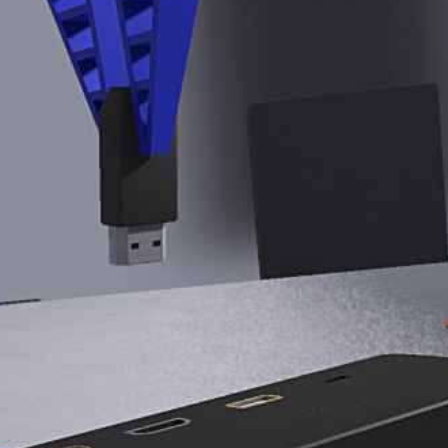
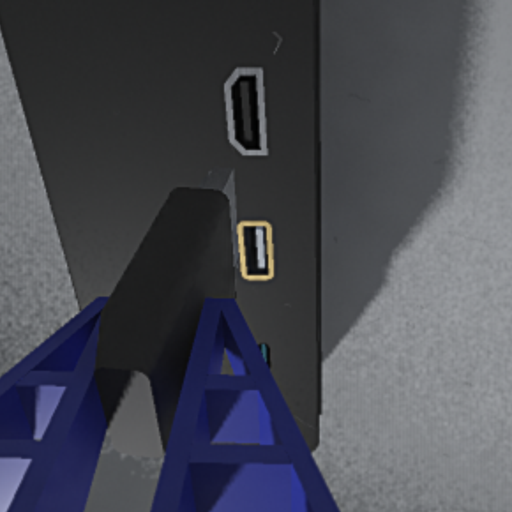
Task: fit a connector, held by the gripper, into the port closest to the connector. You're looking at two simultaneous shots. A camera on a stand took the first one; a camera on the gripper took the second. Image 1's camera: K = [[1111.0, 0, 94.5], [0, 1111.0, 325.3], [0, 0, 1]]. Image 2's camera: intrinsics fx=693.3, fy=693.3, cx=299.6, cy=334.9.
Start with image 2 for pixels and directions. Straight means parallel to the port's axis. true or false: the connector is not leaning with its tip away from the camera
true
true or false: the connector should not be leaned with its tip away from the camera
false
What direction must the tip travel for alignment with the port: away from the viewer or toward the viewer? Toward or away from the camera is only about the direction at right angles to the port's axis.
away
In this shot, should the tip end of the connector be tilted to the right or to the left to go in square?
It should be tilted to the left.
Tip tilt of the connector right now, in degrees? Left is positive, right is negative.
-6°
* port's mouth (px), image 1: (160, 426)
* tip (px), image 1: (140, 262)
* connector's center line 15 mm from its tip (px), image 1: (139, 196)
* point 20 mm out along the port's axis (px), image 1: (152, 342)
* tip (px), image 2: (221, 211)
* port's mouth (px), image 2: (245, 113)
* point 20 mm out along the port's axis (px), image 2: (235, 161)
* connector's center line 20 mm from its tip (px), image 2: (182, 297)
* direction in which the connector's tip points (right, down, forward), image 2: [0.14, -0.65, 0.75]
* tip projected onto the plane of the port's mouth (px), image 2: (244, 106)
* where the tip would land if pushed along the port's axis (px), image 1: (156, 428)
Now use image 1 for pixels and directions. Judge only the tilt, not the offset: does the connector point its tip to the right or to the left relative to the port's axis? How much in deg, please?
5° left
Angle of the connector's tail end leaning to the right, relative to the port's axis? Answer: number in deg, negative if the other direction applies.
5
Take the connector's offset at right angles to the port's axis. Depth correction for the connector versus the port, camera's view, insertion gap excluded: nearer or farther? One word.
farther
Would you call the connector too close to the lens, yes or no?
Yes
